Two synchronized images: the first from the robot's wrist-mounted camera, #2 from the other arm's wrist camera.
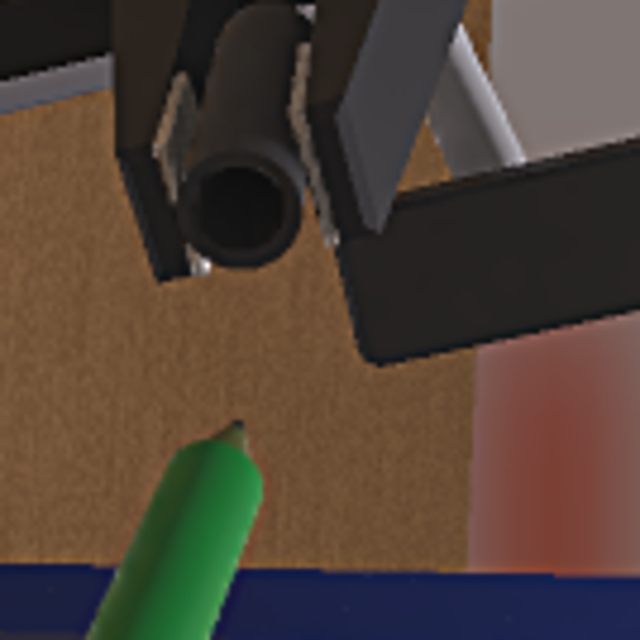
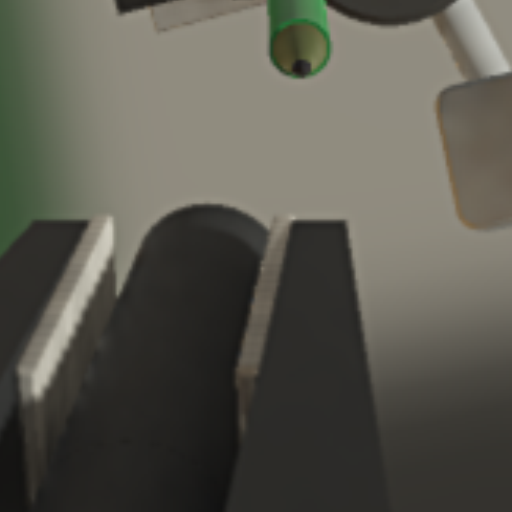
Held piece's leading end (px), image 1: (239, 424)
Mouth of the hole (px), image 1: (239, 211)
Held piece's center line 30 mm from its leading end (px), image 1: (166, 596)
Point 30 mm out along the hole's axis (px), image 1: (216, 324)
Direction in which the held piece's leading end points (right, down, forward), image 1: [0.18, -0.49, 0.86]
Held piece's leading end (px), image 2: (302, 75)
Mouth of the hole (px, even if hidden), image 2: (210, 271)
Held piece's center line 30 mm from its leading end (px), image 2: (296, 11)
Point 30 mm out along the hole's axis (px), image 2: (248, 146)
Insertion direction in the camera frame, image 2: [0.00, 0.27, -0.96]
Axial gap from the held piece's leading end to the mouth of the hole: 53.4 mm
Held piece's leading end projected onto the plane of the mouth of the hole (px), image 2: (253, 271)
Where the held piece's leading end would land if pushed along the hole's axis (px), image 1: (274, 203)

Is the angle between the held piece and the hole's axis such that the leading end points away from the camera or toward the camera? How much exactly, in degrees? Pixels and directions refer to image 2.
Toward, 4 deg

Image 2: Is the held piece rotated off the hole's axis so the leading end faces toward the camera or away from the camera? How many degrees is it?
Toward, 4 deg

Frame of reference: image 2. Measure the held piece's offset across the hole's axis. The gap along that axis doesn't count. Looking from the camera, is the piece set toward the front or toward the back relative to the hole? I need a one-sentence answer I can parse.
It is set toward the front.

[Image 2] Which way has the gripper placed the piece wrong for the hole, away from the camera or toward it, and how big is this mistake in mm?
Toward the camera, 1.2 mm.
